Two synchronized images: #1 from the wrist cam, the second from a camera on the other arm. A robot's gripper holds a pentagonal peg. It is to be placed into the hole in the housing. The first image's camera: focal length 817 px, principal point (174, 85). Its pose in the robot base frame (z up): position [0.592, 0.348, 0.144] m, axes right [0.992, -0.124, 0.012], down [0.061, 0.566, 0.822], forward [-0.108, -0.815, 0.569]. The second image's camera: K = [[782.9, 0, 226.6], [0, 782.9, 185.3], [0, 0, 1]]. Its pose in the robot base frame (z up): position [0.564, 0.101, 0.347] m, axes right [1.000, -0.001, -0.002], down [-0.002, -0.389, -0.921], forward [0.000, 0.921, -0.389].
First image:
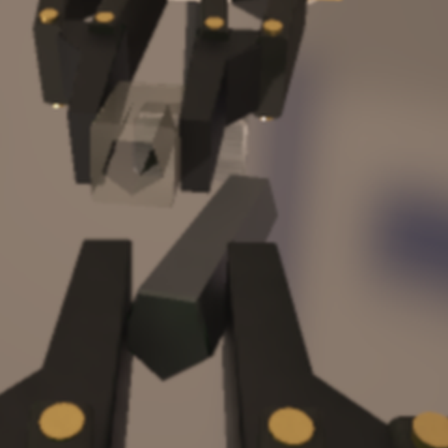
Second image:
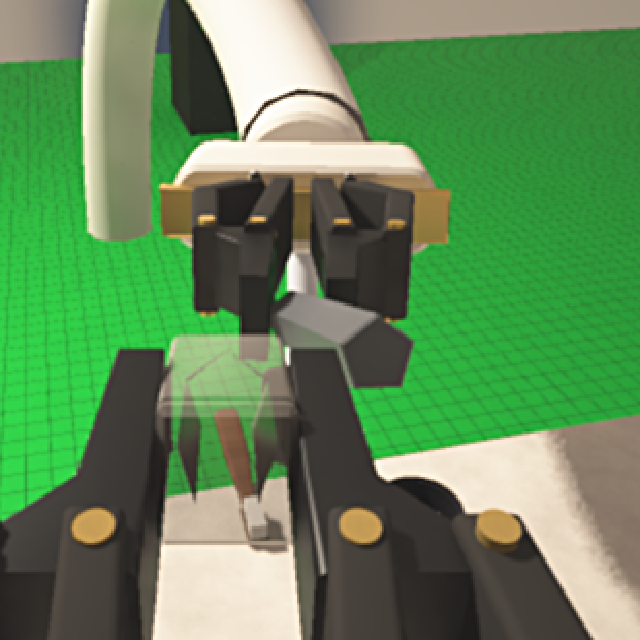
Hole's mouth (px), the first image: (132, 165)
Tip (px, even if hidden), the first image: (248, 201)
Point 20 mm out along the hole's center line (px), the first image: (115, 205)
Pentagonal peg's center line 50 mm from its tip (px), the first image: (198, 280)
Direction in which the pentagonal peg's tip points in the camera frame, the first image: [0.25, -0.12, 0.96]
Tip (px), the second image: (378, 355)
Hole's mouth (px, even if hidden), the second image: (227, 391)
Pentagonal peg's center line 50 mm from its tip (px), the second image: (309, 325)
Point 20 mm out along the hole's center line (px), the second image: (227, 354)
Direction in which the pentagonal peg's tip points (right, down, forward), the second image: [0.13, -0.07, -0.99]
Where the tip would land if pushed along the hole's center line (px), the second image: (380, 358)
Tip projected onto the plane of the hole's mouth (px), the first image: (248, 198)
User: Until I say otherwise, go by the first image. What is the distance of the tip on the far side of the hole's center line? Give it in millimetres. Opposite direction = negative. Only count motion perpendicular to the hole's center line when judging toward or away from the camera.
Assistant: 0.7
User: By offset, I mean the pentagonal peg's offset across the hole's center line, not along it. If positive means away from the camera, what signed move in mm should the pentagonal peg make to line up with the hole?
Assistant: -0.7 mm
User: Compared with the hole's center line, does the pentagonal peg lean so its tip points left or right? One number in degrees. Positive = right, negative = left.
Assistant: 10
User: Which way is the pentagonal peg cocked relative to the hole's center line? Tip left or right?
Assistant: Right
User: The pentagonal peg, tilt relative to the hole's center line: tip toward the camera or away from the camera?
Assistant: Away
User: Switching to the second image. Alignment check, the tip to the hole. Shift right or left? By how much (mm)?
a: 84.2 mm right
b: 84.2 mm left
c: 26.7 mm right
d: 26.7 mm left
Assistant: d
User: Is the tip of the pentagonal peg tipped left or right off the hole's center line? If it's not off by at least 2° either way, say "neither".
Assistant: Right
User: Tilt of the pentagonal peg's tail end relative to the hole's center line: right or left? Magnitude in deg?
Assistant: Left, 10°
